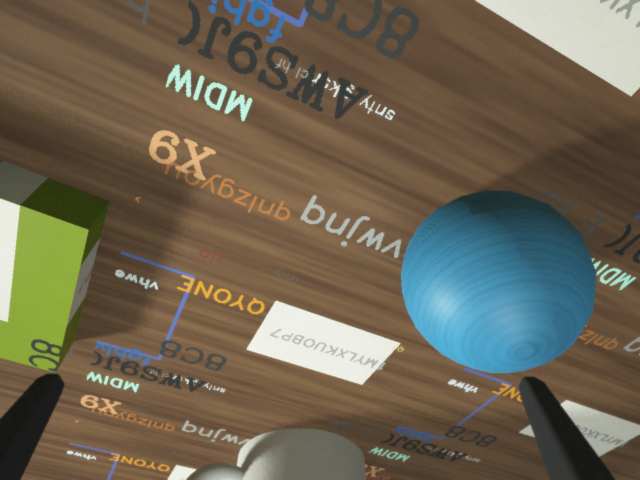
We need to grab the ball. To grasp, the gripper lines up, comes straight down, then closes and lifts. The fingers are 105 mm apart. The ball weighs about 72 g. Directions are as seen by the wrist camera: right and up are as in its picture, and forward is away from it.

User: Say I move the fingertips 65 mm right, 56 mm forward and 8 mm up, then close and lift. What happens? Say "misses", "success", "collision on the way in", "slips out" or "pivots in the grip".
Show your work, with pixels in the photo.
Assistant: Open fingertips: (335, 307) and (630, 309)
Their height above the table: 33 mm
Way in: clear.
The fingers overlap it by 26 mm from their tips.
Width at the pads: 57 mm
Once gripped, the pads press on it about 20° from head-on.
Weight: about 72 g
Center of mass: (491, 279), 11 mm horizontally from the middle of where it's gripped
The pads can hold that.
Answer: success

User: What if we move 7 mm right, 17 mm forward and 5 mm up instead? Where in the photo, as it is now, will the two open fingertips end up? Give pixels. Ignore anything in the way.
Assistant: (126, 338) and (517, 340)
